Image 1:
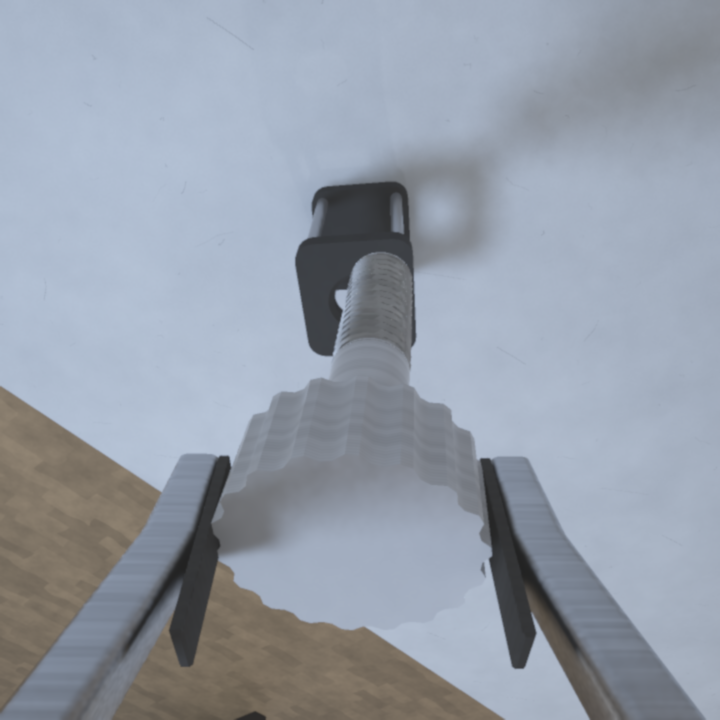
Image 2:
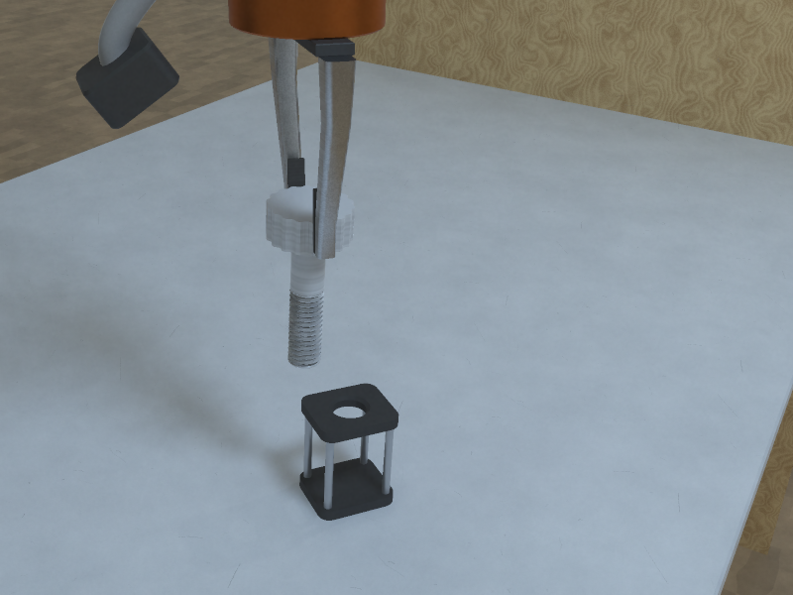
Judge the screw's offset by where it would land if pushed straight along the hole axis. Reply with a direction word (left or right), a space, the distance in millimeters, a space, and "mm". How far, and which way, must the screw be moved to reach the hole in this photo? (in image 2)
right 28 mm
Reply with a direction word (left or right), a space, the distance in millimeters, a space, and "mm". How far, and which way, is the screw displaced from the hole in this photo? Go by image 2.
left 28 mm
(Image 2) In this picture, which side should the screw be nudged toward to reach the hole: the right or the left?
It should be nudged toward the right.
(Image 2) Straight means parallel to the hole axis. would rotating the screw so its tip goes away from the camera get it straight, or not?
no
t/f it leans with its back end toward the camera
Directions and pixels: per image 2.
true
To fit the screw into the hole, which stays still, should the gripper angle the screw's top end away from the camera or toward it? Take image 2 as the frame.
Angle the top end 2 degrees away from the camera.
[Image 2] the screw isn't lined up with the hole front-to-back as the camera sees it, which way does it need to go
back, away from the camera
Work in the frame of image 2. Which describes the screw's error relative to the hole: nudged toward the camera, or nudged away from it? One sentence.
It's nudged toward the camera.
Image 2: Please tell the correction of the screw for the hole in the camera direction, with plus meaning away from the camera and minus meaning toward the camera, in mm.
+1 mm
